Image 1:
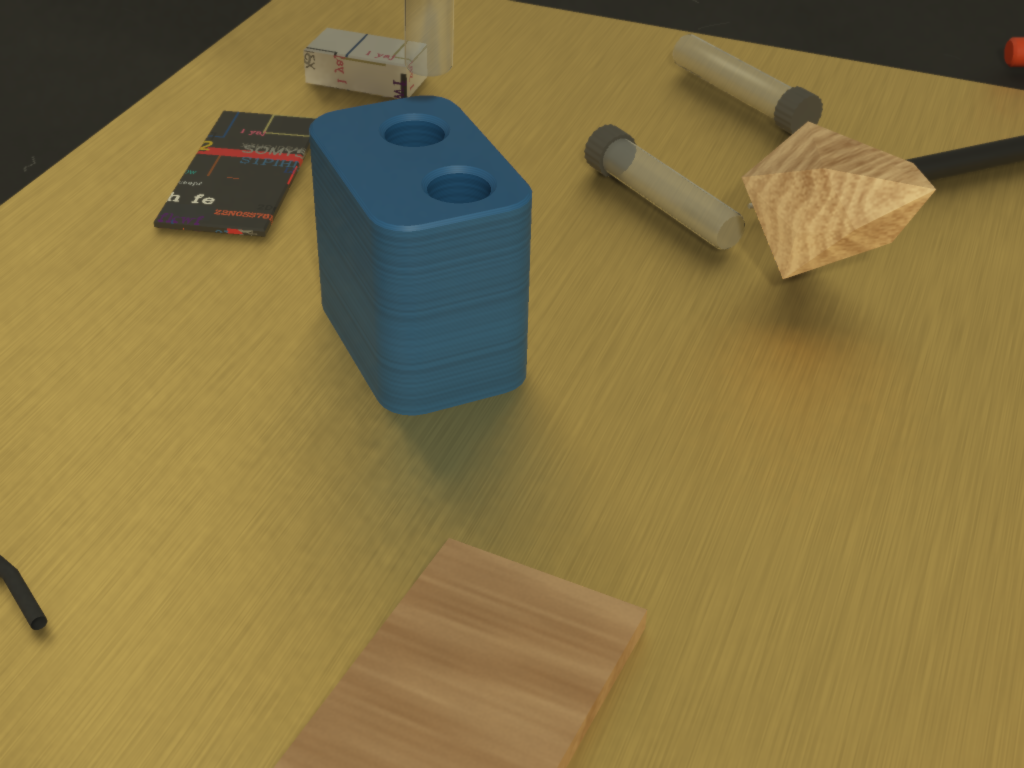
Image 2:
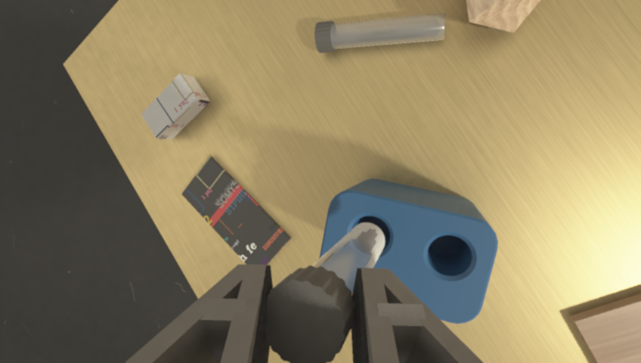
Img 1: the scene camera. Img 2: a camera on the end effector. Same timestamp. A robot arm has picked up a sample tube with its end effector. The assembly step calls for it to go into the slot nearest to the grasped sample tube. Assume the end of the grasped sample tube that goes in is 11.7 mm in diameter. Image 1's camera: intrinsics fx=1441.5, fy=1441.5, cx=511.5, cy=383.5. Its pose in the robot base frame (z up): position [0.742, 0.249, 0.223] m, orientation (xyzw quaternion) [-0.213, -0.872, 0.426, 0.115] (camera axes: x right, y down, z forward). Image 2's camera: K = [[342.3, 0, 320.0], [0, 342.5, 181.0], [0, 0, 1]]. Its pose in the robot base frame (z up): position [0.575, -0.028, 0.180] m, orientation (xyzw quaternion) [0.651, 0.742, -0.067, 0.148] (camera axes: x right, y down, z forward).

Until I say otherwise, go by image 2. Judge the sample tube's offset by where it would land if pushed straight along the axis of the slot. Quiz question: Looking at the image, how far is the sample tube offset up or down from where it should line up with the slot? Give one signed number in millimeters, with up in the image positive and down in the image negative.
+3 mm

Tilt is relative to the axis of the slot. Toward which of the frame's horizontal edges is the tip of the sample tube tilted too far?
Toward the bottom edge

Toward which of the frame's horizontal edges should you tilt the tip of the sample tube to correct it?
Toward the top edge

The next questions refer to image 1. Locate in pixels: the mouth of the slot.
(414, 129)

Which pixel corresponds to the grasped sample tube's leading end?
(428, 67)

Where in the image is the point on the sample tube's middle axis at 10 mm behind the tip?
(429, 27)

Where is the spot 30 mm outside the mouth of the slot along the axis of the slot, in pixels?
(411, 15)

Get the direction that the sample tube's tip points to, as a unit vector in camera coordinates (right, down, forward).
[-0.04, 0.80, 0.60]

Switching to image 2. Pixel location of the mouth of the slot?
(369, 236)

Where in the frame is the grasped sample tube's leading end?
(367, 239)

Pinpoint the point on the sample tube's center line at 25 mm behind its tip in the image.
(350, 261)

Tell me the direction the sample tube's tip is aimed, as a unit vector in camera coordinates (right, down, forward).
[0.31, -0.06, 0.95]

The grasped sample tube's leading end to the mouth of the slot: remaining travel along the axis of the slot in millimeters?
17 mm

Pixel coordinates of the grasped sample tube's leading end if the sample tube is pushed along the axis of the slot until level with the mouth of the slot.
(375, 228)

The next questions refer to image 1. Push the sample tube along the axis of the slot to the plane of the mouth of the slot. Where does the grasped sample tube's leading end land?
(429, 129)
